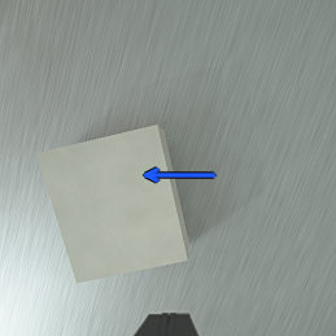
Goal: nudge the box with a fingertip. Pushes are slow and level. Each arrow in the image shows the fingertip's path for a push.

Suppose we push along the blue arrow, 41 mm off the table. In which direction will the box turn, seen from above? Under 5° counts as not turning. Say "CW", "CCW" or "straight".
CCW
